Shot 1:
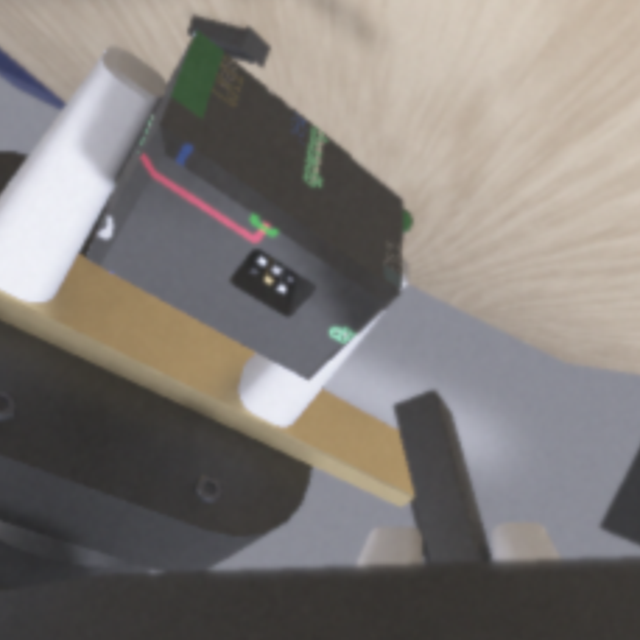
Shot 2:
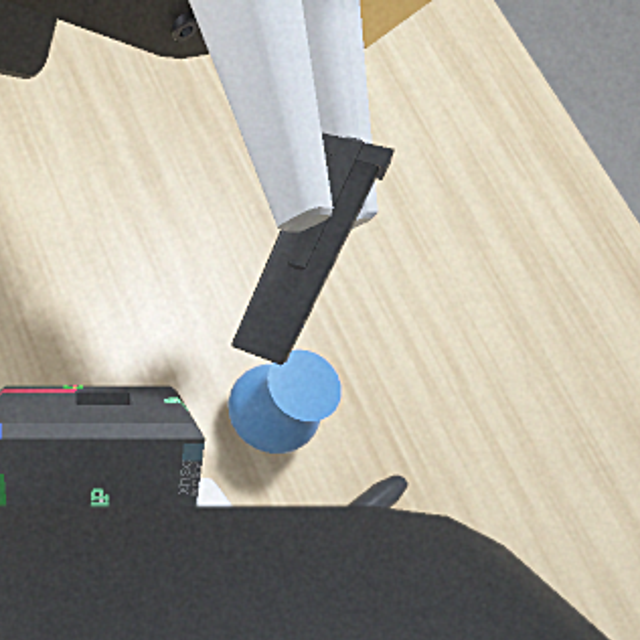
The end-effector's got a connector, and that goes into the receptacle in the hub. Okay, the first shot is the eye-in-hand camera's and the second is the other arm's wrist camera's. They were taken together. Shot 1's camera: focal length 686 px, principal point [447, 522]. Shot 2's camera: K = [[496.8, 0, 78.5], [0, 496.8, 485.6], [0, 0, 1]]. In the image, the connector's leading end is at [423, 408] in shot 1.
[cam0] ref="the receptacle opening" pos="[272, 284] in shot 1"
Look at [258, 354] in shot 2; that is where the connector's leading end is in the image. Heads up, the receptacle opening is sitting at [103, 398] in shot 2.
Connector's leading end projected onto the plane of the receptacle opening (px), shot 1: [423, 372]
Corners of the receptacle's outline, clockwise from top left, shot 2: [76, 391], [129, 391], [133, 405], [76, 405]

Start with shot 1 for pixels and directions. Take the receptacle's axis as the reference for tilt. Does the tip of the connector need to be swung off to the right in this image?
Yes.

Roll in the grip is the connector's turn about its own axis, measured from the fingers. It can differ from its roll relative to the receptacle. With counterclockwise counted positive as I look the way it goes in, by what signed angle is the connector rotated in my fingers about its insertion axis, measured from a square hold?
17°
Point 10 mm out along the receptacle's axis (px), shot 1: [262, 340]
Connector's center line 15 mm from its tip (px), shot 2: [304, 254]
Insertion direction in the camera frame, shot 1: [-0.01, -0.85, 0.53]

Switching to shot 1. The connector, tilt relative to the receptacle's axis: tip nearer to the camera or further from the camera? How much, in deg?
9 degrees nearer

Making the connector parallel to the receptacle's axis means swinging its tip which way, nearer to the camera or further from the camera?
Further

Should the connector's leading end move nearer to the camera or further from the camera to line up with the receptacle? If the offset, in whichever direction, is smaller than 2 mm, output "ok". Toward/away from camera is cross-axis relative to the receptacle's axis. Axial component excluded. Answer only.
Nearer

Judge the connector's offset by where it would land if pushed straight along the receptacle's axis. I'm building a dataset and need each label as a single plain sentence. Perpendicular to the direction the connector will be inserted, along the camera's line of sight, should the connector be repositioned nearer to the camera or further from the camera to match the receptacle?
It should be repositioned nearer to the camera.
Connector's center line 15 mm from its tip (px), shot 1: [448, 504]

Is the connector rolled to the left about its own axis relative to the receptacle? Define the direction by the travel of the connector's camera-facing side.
No

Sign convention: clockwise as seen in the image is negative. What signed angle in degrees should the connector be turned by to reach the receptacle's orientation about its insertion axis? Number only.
28
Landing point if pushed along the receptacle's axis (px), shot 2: [251, 396]
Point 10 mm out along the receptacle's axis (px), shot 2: [105, 335]
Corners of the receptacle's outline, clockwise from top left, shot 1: [255, 245], [318, 287], [288, 319], [226, 281]
